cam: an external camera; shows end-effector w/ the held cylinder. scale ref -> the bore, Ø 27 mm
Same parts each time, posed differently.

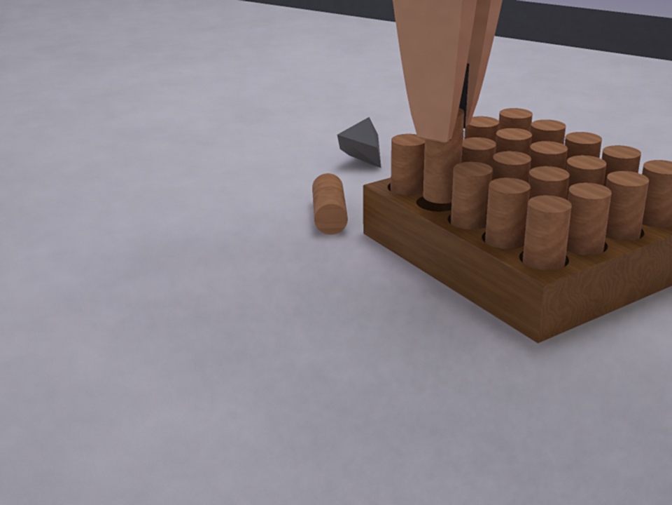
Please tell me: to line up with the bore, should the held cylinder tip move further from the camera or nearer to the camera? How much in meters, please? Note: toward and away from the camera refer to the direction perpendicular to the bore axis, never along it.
further, 0.0003 m

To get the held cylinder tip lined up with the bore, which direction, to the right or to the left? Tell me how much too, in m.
left, 0.0021 m

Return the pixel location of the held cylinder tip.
(441, 196)

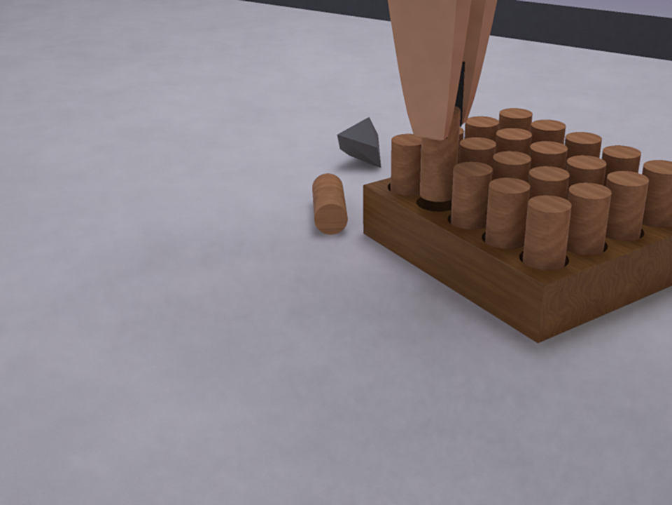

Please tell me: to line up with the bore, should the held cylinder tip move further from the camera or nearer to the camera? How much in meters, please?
0.0000 m

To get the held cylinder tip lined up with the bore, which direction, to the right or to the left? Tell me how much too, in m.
0.0000 m

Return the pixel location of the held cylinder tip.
(437, 194)

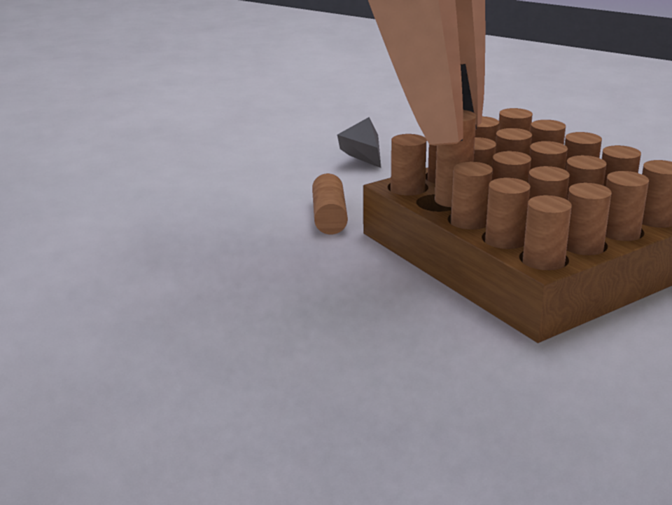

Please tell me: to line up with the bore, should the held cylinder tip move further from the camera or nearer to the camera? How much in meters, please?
further, 0.0012 m

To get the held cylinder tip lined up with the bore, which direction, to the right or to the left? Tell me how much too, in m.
left, 0.0094 m

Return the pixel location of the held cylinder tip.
(452, 199)

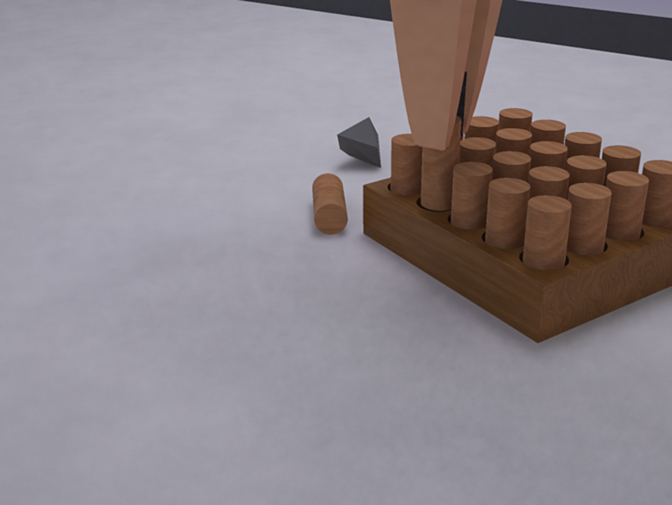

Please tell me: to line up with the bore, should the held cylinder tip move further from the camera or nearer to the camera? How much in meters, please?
further, 0.0011 m

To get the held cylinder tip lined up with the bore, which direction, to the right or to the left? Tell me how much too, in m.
left, 0.0008 m

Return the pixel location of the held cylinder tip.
(438, 203)
